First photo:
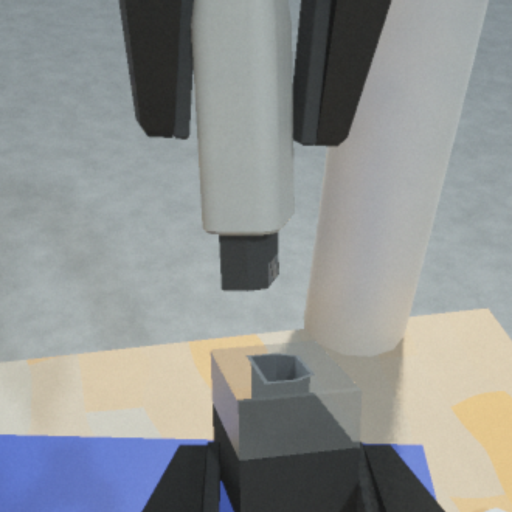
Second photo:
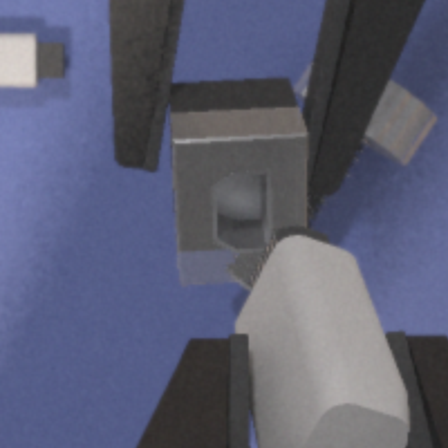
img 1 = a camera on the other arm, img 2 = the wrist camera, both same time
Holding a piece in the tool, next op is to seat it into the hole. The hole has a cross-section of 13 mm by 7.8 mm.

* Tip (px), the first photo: [252, 281]
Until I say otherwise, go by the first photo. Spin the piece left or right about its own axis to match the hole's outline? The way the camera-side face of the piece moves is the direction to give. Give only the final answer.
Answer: Right
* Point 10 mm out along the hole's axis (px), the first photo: [280, 311]
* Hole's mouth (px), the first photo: [280, 367]
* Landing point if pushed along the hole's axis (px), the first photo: [253, 369]
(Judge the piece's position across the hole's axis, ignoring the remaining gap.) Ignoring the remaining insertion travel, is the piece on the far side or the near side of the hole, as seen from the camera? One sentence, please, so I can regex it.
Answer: It is on the near side.
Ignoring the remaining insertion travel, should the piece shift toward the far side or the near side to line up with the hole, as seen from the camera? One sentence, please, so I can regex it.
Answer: It should shift toward the far side.
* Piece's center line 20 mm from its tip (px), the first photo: [248, 157]
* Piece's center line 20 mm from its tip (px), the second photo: [307, 338]
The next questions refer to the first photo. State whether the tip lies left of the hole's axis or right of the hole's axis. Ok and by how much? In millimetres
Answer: 4.7 mm left
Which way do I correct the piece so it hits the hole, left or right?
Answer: right
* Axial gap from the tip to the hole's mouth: 15.6 mm
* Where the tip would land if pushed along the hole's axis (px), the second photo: [273, 211]
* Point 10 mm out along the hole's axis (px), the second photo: [248, 244]
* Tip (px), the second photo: [285, 261]
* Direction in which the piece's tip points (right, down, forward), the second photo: [-0.10, -0.49, 0.86]
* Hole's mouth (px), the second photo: [242, 212]
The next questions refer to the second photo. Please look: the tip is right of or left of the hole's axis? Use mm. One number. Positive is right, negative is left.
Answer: 4.8
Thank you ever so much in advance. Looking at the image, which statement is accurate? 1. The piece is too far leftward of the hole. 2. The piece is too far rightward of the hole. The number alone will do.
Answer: 2
